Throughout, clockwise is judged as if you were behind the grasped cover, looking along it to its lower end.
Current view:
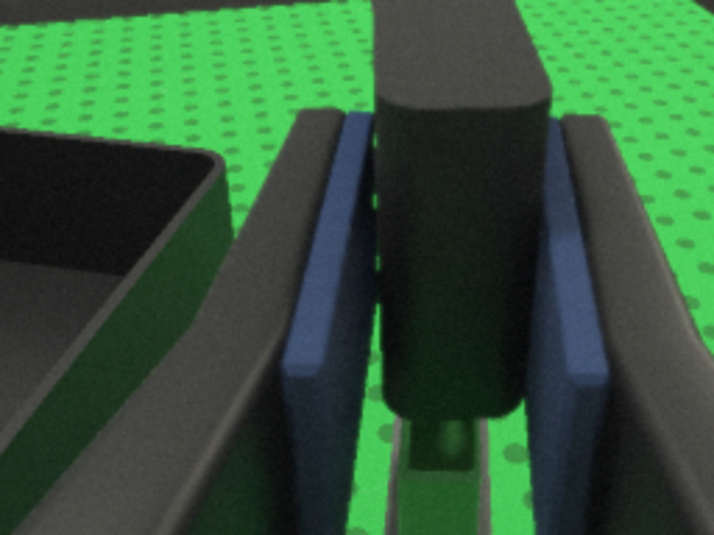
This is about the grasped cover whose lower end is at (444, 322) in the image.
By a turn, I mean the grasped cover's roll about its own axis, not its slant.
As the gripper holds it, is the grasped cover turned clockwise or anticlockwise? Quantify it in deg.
6° anticlockwise
